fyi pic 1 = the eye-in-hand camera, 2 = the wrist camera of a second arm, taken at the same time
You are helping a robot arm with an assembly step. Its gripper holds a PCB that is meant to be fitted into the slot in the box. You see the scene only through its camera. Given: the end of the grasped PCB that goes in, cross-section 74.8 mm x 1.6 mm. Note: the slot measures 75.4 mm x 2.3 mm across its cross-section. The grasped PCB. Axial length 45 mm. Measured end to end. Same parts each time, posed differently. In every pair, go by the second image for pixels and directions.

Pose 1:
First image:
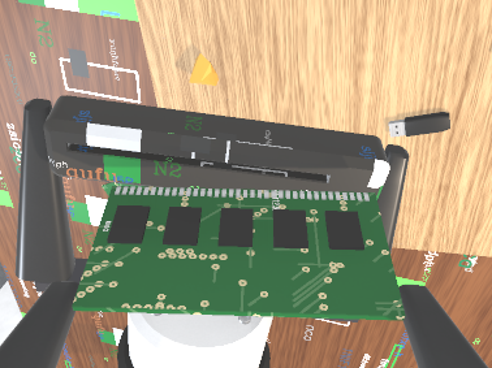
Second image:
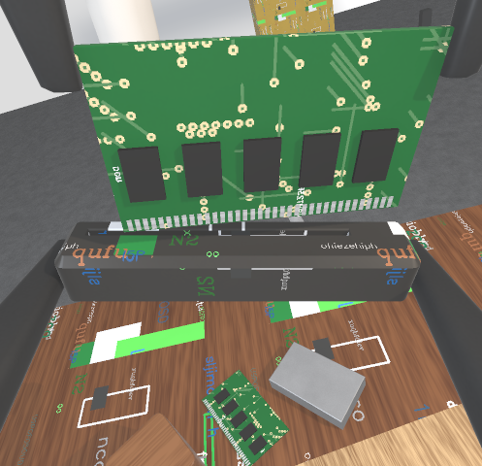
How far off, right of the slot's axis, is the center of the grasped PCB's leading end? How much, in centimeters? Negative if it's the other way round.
1.3
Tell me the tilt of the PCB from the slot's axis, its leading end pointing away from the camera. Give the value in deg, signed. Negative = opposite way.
0.7
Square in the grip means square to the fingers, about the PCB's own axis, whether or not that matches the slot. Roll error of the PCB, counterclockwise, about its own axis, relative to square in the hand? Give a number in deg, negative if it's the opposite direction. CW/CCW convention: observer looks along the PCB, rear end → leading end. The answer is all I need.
0.0
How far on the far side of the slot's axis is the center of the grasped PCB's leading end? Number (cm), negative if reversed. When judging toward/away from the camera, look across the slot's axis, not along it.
-0.2
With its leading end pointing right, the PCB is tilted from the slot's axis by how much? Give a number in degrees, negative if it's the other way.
1.0
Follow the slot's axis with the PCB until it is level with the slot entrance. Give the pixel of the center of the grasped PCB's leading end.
(263, 237)
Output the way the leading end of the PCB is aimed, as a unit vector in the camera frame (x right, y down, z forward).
[0.02, 0.76, 0.65]

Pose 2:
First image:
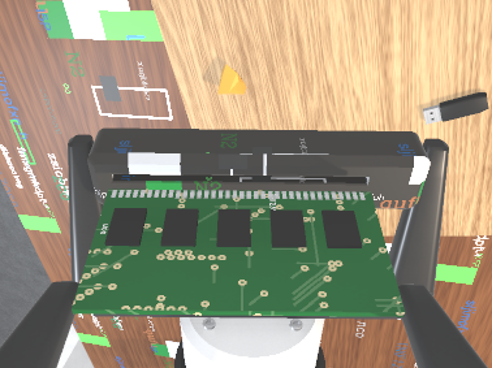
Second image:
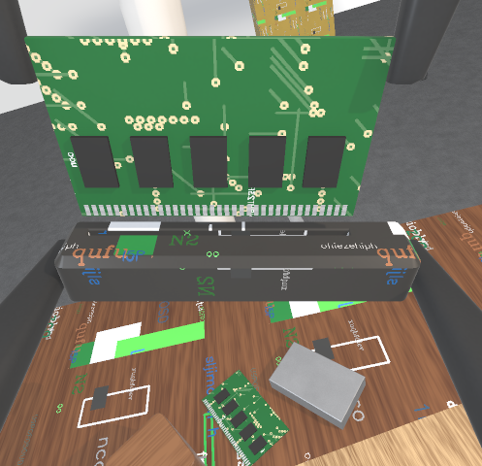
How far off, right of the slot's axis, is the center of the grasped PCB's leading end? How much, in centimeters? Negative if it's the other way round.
0.0
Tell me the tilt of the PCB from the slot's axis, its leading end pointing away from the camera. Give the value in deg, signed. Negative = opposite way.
0.0
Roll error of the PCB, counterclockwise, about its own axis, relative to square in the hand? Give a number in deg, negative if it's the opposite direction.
0.0
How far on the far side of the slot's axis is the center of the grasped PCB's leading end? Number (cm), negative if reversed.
0.0
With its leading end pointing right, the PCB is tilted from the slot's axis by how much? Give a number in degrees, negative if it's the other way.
0.0
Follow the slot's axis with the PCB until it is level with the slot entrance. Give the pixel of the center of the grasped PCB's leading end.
(218, 232)
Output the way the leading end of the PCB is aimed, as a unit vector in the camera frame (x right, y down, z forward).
[0.00, 0.77, 0.64]

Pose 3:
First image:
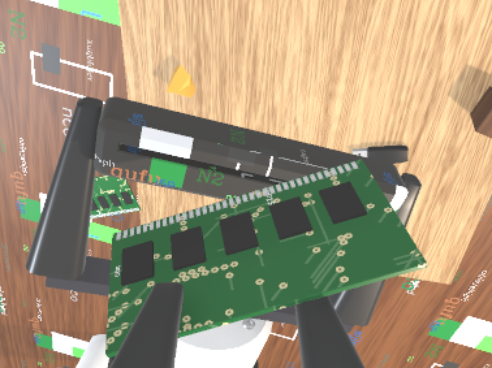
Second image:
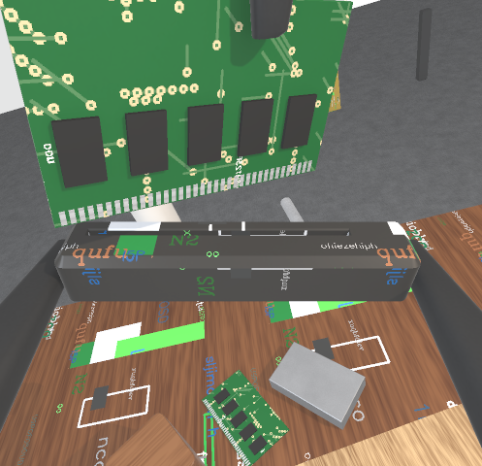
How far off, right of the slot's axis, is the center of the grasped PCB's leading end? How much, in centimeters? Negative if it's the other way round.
-0.3
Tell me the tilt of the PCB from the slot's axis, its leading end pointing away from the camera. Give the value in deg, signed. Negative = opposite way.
-3.0
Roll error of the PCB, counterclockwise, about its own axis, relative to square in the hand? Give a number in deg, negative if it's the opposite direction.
14.9
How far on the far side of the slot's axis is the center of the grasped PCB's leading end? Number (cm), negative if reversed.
0.0
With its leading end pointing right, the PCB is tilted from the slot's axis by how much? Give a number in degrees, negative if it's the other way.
-5.1
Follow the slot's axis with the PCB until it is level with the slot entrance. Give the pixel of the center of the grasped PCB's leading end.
(208, 232)
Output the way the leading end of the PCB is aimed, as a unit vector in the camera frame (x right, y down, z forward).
[-0.08, 0.80, 0.59]

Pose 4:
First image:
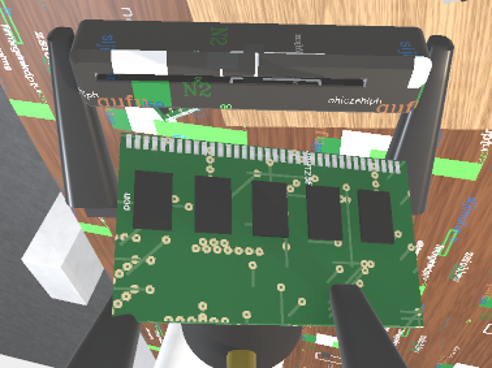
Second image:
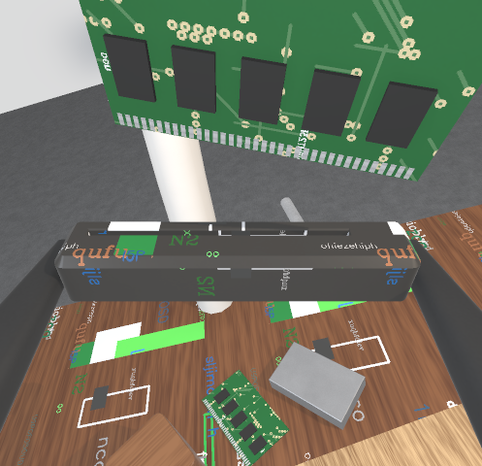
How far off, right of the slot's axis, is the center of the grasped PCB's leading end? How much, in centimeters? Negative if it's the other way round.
1.1
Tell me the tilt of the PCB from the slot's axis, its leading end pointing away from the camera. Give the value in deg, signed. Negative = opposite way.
17.1
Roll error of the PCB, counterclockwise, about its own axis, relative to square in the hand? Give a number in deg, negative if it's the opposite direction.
-12.8
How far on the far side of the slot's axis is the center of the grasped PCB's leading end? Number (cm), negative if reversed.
0.0
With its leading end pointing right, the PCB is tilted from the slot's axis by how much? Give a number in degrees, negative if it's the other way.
-2.2
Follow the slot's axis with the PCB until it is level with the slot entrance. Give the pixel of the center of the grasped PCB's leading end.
(257, 232)
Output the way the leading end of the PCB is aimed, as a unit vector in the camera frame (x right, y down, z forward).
[-0.04, 0.55, 0.84]
